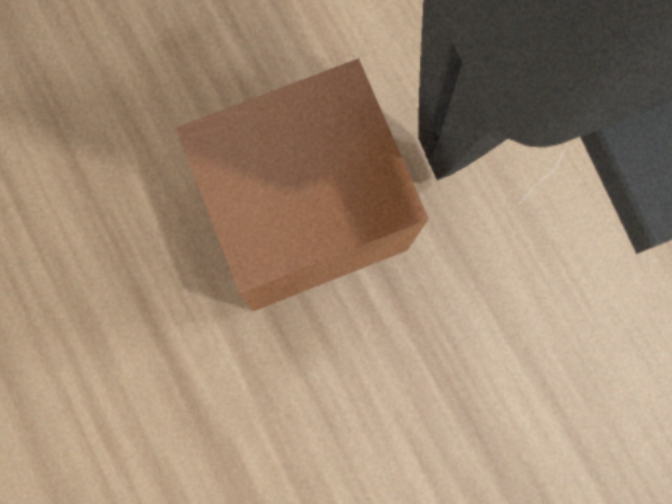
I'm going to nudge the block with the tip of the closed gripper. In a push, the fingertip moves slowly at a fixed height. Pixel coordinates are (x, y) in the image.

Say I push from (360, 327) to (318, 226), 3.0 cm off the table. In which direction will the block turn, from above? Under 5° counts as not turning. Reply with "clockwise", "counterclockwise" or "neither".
neither
